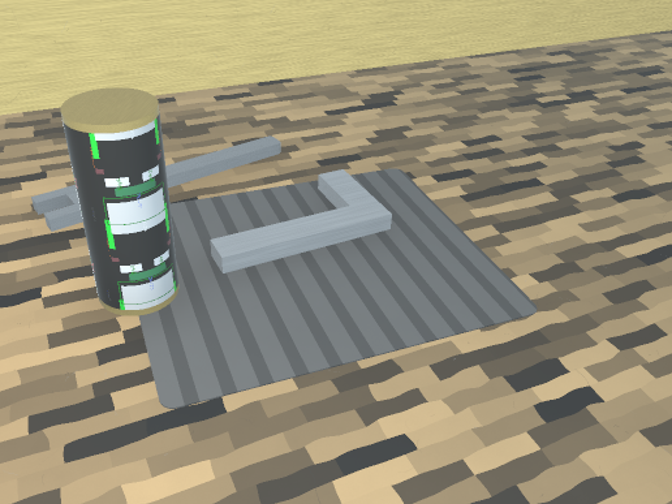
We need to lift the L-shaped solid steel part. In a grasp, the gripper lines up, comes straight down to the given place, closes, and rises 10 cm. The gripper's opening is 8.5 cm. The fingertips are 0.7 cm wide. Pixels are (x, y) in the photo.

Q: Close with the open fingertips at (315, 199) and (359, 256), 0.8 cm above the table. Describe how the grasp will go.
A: It's held firmly, and lifts cleanly.
